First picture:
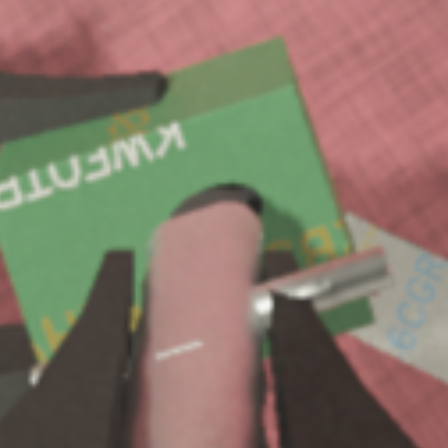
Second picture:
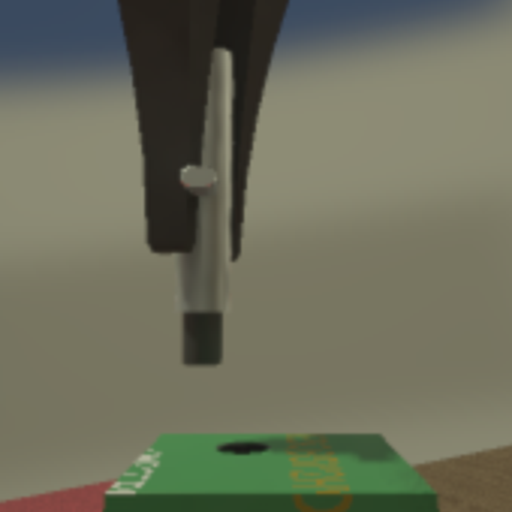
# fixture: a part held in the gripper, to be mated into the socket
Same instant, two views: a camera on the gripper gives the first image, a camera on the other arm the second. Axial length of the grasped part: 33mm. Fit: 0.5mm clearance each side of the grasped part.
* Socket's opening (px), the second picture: [243, 447]

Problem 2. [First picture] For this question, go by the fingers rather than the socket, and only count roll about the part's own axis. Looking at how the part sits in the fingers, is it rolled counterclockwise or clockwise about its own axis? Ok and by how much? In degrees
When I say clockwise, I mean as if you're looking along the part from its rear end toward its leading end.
Counterclockwise, 20 degrees
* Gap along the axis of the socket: 0.82 cm
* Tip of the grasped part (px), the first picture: [207, 212]
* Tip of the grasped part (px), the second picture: [202, 363]

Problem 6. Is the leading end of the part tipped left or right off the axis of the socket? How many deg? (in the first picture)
Right, 2 degrees
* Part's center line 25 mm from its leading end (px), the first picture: [193, 405]
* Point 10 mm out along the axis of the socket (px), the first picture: [221, 268]

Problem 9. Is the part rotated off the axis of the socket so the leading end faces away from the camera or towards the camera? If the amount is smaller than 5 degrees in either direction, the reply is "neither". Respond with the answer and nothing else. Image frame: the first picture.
neither

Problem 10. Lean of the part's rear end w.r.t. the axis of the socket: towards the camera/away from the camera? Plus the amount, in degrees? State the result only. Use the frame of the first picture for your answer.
Away, 1 degree
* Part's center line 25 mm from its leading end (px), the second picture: [206, 129]
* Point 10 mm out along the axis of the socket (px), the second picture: [243, 345]
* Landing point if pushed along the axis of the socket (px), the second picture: [200, 447]
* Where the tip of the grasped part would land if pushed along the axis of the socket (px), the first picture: [207, 171]

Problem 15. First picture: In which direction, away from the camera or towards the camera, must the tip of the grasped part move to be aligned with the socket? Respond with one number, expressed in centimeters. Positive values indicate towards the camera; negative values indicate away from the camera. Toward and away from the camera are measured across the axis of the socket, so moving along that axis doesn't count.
-0.42

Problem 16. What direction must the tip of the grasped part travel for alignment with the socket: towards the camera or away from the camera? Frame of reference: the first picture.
Away
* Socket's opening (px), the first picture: [221, 212]
